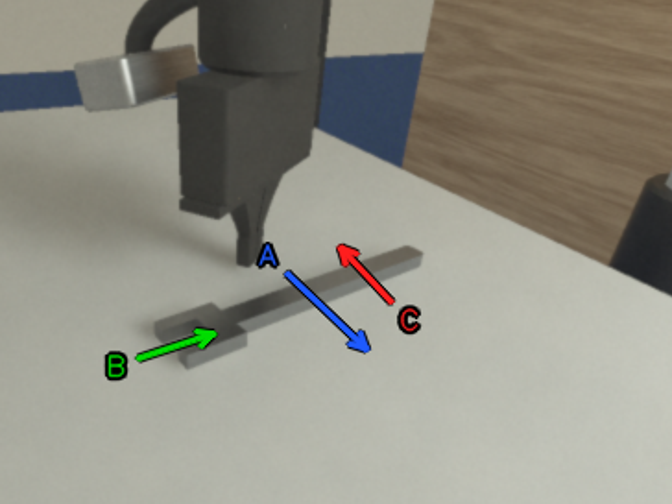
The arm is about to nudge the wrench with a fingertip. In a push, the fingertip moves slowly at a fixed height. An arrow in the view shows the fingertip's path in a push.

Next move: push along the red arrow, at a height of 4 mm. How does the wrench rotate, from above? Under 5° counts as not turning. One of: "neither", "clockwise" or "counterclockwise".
counterclockwise
